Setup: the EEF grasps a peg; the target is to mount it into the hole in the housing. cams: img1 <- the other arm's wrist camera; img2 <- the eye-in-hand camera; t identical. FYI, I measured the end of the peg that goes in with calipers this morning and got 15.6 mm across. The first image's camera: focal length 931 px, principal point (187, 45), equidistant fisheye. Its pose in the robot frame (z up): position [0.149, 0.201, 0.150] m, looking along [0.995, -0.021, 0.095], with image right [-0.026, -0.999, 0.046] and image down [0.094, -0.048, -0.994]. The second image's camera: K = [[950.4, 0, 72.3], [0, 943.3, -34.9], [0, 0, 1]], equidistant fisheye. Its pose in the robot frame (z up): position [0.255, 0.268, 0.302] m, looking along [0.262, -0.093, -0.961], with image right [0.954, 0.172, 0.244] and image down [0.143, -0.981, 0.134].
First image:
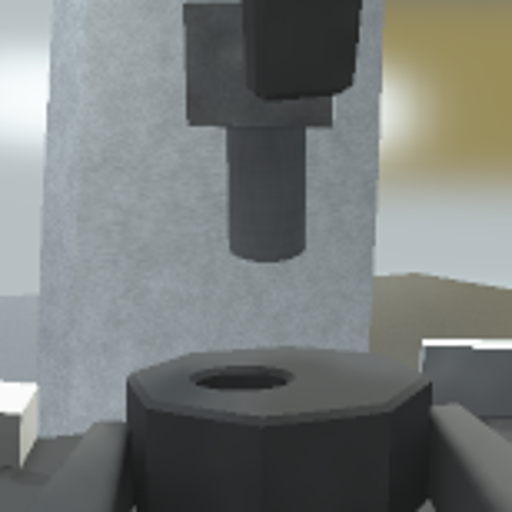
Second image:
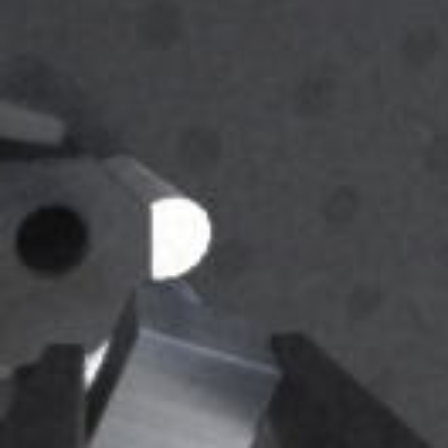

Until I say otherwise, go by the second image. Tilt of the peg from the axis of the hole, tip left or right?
Right
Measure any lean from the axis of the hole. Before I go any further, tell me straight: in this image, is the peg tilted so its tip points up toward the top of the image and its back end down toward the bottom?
No
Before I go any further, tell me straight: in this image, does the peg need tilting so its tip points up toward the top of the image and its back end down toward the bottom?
Yes
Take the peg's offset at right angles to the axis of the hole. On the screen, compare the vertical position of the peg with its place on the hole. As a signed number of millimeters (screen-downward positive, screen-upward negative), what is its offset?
+10.3 mm
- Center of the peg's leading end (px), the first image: (267, 246)
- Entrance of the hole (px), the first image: (242, 377)
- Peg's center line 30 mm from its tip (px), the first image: (265, 104)
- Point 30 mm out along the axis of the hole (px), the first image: (240, 215)
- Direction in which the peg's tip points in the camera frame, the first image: [0.03, 0.98, 0.20]
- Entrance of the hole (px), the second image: (51, 241)
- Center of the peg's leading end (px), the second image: (163, 309)
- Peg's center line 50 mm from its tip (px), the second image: (182, 412)
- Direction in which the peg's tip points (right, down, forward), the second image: [0.03, 0.00, 1.00]
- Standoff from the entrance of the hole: 22.1 mm
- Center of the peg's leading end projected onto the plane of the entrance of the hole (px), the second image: (130, 272)
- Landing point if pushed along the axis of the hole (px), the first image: (267, 352)
